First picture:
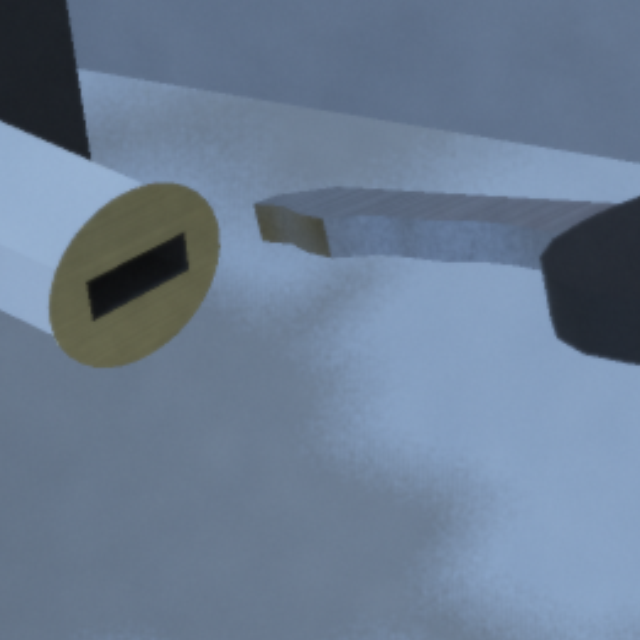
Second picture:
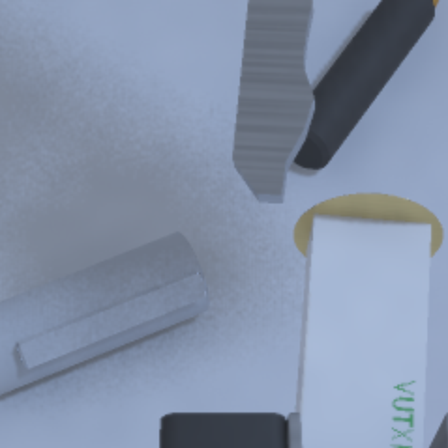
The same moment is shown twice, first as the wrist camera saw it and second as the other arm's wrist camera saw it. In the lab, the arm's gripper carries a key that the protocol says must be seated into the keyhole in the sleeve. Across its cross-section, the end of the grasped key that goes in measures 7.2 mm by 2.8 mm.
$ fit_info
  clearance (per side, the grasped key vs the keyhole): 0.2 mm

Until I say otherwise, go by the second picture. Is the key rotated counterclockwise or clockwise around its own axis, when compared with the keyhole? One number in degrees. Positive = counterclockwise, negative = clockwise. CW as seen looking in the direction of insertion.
-7

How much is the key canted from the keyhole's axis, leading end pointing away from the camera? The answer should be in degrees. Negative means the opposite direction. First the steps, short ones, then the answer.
Leading end at [270, 198]
10 mm back along its center line: [281, 87]
If it were straight, that would be at [278, 105]
The difference has a component of 23.5 px toward the camera
At about 7.23 px/mm, that's 23.5 / 7.23 = 3.3 mm
Its tail end leans asin(3.3 / 10) = 19° that way, so its leading end points away from the camera
=> 19

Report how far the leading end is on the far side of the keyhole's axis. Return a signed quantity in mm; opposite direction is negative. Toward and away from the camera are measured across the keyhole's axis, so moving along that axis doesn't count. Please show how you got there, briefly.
The second picture: leading end at [270, 198], keyhole at [367, 236]
The first picture: leading end at [270, 218], keyhole at [139, 275]
Let g be the gap along the axis, d the offset away from the second picture's camera, and s the offset to the right in the second picture
s ≈ -8.8 mm
In the second picture it looks 3.2 mm out along the axis: 0.84 g - 0.54 d - 0.02 s = 3.2
In the first picture it looks 5.2 mm out along the axis: 0.76 g + 0.44 d - 0.48 s = 5.2
Solving: g = 2.4 mm, d = -1.9 mm
=> -1.9

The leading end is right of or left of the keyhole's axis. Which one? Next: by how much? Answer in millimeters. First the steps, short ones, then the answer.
Leading end at [270, 198], keyhole at [367, 236]
Gap along the axis ≈ 2.3 mm
Pushed straight in, it lands at [268, 221]
Its miss has a component of 100.0 px left
Scale that way ≈ 11.32 px/mm
Offset = 100.0 / 11.32 = 8.8 mm
=> Left, 8.8 mm
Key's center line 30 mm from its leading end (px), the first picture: [613, 242]
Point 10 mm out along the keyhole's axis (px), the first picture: [257, 329]
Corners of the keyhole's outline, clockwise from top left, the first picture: [85, 281], [184, 231], [188, 269], [92, 321]
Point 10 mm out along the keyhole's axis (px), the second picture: [372, 143]
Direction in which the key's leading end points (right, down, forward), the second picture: [-0.10, 0.99, 0.01]
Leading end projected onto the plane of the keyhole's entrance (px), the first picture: [244, 206]

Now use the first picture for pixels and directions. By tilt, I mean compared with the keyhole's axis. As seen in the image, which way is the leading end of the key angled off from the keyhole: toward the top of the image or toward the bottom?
bottom

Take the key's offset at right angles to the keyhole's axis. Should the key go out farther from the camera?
No
